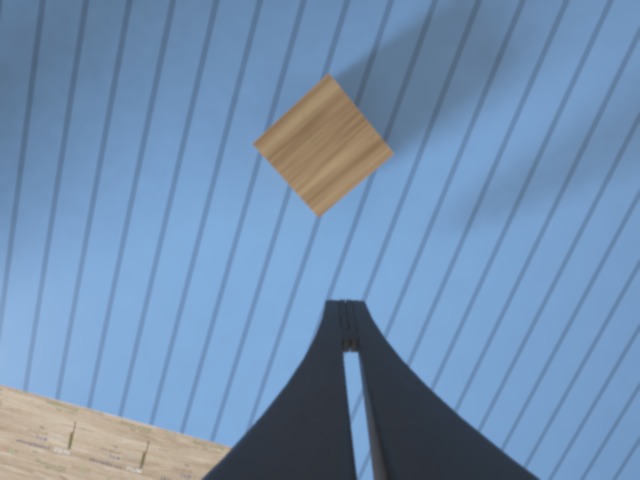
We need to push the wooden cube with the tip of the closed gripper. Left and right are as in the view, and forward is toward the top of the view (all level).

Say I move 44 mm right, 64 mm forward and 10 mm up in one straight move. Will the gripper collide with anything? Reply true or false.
false

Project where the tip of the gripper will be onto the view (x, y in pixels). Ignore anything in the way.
(483, 138)
